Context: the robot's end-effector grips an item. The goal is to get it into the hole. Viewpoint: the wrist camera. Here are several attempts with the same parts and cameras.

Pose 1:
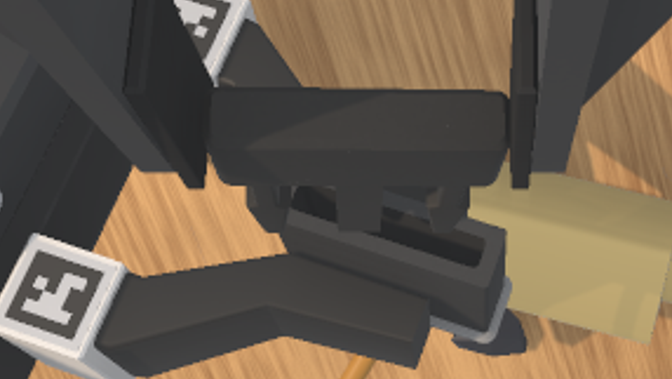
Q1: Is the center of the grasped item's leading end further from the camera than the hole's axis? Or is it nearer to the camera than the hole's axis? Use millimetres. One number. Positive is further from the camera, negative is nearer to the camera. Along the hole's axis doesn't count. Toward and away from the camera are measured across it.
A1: -1.7

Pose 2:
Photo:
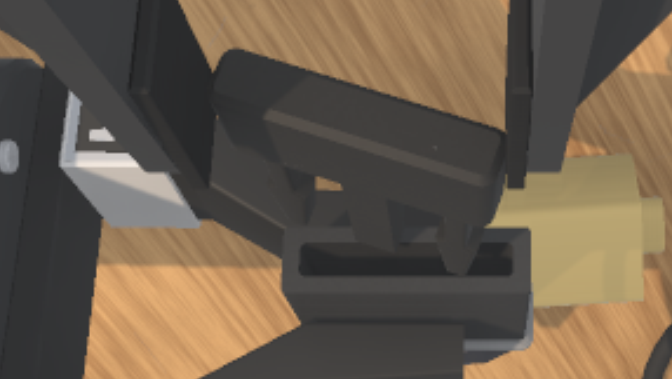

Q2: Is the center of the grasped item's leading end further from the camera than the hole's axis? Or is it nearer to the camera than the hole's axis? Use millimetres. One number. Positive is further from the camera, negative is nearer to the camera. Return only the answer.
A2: 4.6

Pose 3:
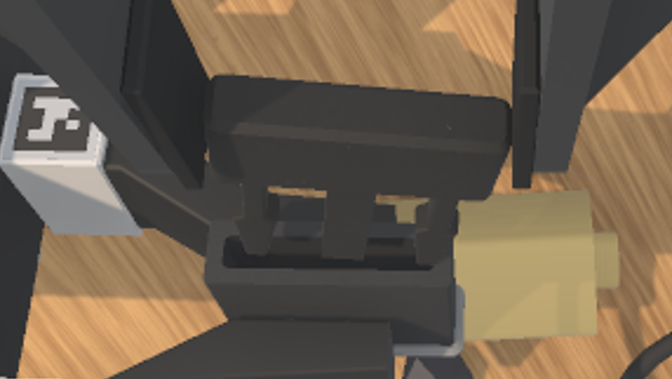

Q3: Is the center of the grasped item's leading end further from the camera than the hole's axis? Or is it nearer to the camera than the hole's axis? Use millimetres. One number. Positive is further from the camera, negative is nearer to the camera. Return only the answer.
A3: -0.8

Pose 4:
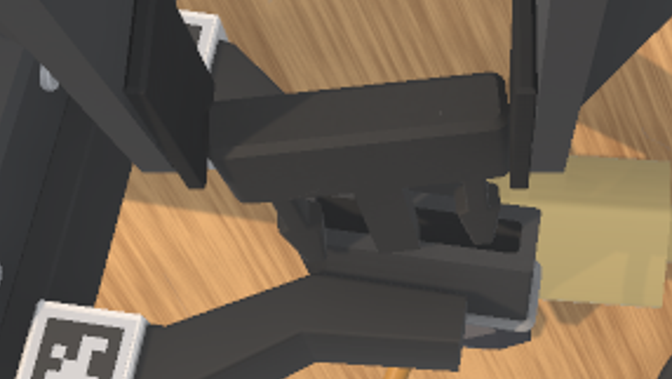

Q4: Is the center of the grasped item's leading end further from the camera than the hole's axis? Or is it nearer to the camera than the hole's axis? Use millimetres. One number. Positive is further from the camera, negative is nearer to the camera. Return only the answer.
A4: -2.3
